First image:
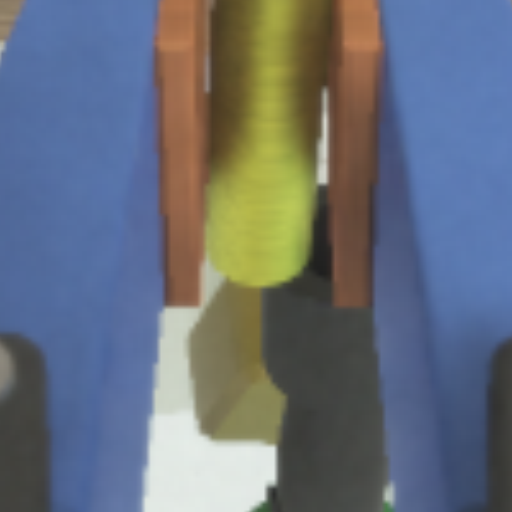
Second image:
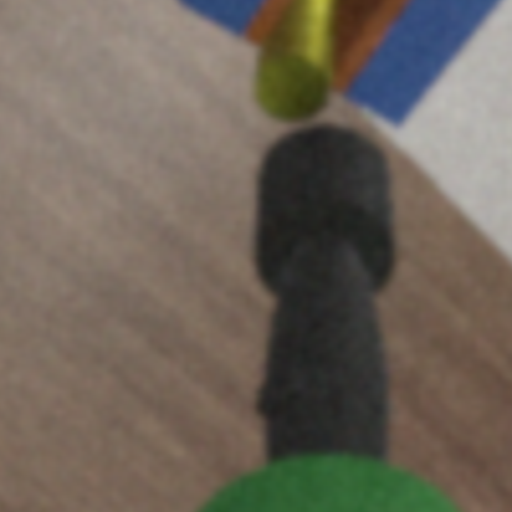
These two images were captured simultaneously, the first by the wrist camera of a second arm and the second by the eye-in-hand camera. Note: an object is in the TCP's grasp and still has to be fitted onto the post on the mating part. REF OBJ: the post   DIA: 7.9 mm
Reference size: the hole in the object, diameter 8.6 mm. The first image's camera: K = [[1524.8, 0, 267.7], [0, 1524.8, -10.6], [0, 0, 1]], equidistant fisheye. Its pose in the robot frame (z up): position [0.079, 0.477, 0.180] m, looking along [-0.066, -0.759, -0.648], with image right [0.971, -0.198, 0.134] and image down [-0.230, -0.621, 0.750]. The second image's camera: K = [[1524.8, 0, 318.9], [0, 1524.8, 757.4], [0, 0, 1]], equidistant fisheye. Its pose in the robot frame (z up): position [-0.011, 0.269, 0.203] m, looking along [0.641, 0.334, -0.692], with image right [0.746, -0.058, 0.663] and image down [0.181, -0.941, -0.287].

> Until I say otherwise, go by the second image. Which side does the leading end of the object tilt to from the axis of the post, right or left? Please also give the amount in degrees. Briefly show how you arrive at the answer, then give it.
Leading end at [323, 178]
30 mm back along its center line: [325, 362]
If it were straight, that would be at [314, 354]
The difference has a component of 12.2 px right
At about 11.49 px/mm, that's 12.2 / 11.49 = 1.1 mm
Its tail end leans asin(1.1 / 30) = 2° that way, so its leading end points left
Final answer: left, 2°
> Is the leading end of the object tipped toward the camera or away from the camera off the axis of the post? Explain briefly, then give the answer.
Leading end at [323, 178]
30 mm back along its center line: [325, 362]
If it were straight, that would be at [314, 354]
The difference has a component of 7.7 px away from the camera
At about 8.99 px/mm, that's 7.7 / 8.99 = 0.9 mm
Its tail end leans asin(0.9 / 30) = 2° that way, so its leading end points toward the camera
Final answer: toward
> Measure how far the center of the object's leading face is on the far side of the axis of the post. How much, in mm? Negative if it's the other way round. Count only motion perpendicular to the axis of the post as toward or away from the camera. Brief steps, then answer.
The second image: leading end at [323, 178], post at [291, 90]
The first image: leading end at [347, 241], post at [257, 245]
Let g be the gap along the axis, d the offset away from the second image's camera, and s the offset to the right in the second image
s ≈ 3.9 mm
In the second image it looks 8.8 mm out along the axis: 0.47 g + 0.88 d - 0.02 s = 8.8
In the first image it looks -0.8 mm out along the axis: 0.66 g - 0.66 d + 0.35 s = -0.8
Solving: g = 4.4 mm, d = 7.7 mm
Final answer: 7.7
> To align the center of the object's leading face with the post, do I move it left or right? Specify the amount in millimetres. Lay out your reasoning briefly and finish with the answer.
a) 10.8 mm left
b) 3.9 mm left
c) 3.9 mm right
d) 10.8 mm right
Leading end at [323, 178], post at [291, 90]
Gap along the axis ≈ 4.5 mm
Pushed straight on, it lands at [325, 156]
Its miss has a component of 38.0 px right
Scale that way ≈ 9.77 px/mm
Offset = 38.0 / 9.77 = 3.9 mm
Final answer: b
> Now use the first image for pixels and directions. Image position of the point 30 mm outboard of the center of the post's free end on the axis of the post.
[243, 465]
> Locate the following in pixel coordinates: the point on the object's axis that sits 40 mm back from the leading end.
[330, 505]
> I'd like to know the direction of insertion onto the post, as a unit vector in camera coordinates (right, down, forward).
[0.05, -0.78, -0.63]
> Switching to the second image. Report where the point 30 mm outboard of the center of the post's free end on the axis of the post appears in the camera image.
[276, 249]
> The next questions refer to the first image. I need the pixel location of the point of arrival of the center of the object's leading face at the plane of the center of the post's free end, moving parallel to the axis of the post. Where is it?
[351, 203]
